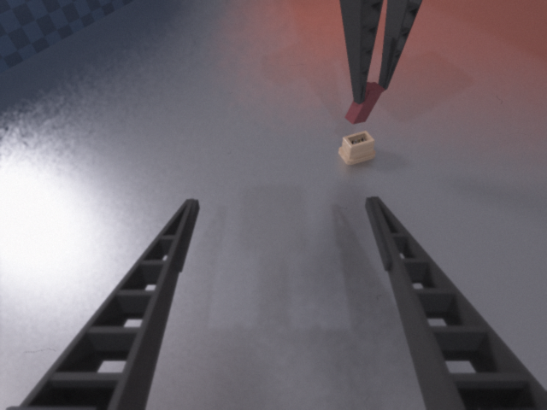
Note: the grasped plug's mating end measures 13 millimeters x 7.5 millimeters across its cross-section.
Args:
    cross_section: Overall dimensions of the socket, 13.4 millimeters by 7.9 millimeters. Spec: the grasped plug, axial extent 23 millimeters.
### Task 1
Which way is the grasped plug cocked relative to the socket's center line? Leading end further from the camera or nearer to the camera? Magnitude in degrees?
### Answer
Nearer, 10°
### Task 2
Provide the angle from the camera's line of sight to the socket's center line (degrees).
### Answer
52°
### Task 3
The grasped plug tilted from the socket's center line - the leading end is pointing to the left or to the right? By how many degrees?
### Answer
Left, 20°
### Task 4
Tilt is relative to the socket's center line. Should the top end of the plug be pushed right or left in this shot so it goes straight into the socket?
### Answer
Left.
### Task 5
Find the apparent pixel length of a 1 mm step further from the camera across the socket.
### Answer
0.9
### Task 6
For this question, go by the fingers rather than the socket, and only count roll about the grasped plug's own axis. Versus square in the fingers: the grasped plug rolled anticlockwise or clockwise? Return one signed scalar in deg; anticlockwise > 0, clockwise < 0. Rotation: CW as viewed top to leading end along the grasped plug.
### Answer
-2
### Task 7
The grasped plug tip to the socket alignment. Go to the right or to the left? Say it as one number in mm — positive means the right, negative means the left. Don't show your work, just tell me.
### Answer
+4
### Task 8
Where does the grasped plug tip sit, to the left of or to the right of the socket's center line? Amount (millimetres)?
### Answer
Left, 4 mm
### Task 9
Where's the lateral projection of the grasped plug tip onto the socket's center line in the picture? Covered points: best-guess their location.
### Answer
(362, 114)
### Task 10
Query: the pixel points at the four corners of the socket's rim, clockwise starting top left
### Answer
(347, 137), (364, 132), (370, 139), (352, 144)
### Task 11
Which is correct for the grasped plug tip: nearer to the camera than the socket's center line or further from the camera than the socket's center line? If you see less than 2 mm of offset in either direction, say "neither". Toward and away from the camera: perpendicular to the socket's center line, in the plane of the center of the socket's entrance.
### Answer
Nearer
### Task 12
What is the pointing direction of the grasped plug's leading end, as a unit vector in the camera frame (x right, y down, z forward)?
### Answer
[-0.30, 0.68, 0.67]
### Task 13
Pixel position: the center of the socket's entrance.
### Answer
(358, 138)
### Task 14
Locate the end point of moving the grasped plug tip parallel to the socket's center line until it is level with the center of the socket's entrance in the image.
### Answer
(351, 143)
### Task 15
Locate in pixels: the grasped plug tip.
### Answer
(354, 120)
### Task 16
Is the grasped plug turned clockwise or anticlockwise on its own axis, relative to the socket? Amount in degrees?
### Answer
Anticlockwise, 18°
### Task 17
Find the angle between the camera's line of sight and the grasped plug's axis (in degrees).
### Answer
66°
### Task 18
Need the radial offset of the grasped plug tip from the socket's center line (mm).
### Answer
7 mm
